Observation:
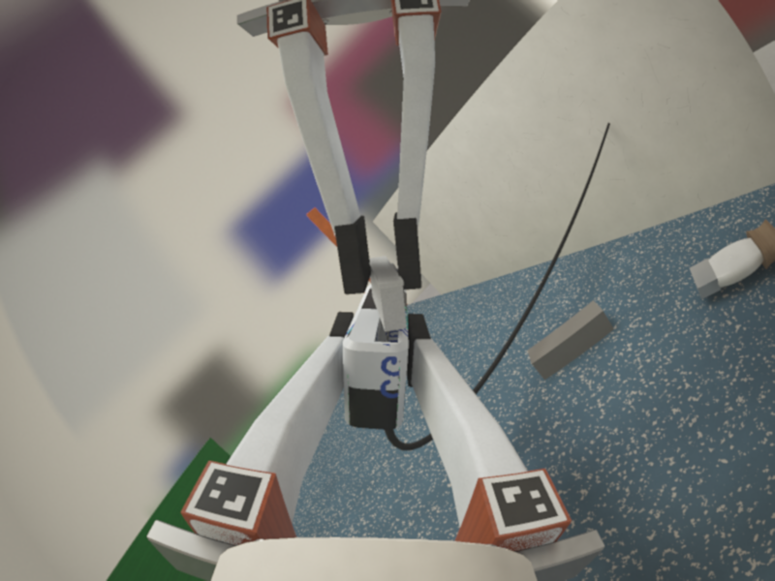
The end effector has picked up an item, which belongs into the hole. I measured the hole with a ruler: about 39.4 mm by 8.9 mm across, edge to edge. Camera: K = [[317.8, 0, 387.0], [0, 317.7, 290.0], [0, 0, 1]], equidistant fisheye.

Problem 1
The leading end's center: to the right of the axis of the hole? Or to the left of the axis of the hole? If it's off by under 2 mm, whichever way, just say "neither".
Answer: neither

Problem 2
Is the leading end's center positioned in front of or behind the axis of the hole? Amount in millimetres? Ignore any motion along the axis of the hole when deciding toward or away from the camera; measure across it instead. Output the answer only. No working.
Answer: 6.3 mm behind

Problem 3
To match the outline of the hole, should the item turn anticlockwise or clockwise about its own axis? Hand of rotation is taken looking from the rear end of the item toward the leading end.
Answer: Clockwise

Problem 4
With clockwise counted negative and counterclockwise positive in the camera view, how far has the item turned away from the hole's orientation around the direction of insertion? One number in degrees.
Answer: +12.1°

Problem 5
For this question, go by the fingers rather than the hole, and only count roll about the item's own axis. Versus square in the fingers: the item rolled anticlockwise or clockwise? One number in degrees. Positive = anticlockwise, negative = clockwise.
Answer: 12.1

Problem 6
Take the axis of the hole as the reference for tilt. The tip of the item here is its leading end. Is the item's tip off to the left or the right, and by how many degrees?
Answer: The right, 7.8°

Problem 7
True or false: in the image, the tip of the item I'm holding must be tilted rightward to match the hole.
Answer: False

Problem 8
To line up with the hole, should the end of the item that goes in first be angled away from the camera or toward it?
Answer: toward

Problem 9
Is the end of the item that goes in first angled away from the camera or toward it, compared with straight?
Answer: away
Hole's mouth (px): (388, 323)
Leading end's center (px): (387, 311)
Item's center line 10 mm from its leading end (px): (385, 290)
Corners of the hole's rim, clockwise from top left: (381, 308), (399, 309), (398, 342), (374, 341)
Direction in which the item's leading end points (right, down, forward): [0.10, 0.93, 0.34]
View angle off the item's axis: 66.2°
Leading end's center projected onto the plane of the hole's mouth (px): (387, 318)
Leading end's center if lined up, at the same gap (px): (388, 315)
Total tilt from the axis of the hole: 9.5°
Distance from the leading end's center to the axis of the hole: 6.4 mm
